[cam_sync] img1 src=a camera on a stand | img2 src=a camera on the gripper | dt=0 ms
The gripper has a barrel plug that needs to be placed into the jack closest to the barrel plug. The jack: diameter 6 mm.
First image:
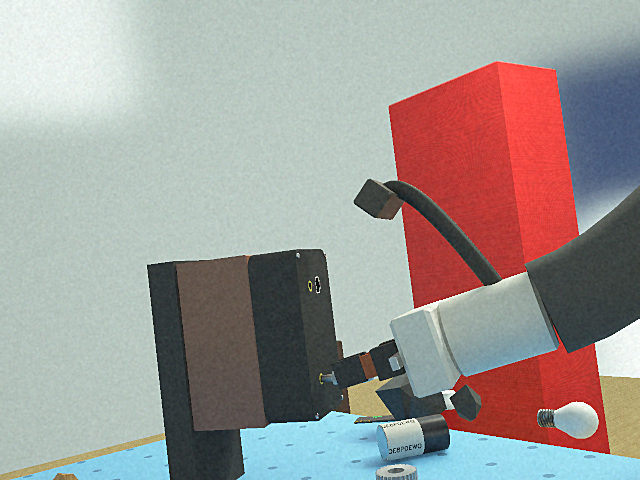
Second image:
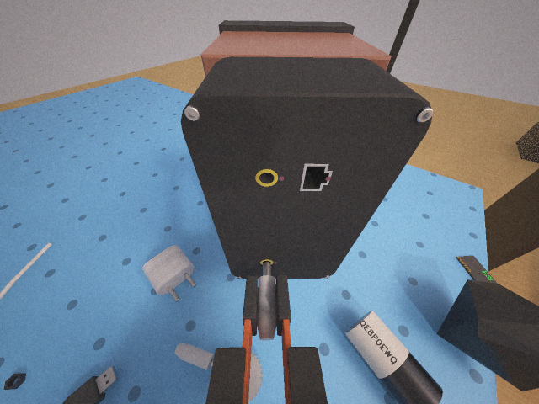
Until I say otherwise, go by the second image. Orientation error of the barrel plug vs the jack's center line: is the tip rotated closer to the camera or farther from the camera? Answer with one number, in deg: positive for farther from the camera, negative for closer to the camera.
0
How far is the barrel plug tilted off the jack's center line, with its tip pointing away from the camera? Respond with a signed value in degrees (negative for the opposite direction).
0
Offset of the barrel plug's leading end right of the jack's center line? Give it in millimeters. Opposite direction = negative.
0.1
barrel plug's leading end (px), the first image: x=321, y=378
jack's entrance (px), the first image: x=321, y=378
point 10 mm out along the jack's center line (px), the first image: x=332, y=378
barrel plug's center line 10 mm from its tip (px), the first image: x=333, y=377
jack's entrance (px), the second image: x=266, y=262
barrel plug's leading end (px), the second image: x=266, y=262
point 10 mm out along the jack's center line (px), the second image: x=266, y=277
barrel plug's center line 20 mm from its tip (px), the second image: x=266, y=293
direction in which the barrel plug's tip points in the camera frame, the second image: [-0.01, -0.74, 0.67]
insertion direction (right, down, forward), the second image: [-0.01, -0.74, 0.67]
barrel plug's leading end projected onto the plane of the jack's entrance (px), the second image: x=266, y=262
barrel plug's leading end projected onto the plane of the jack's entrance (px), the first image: x=321, y=378
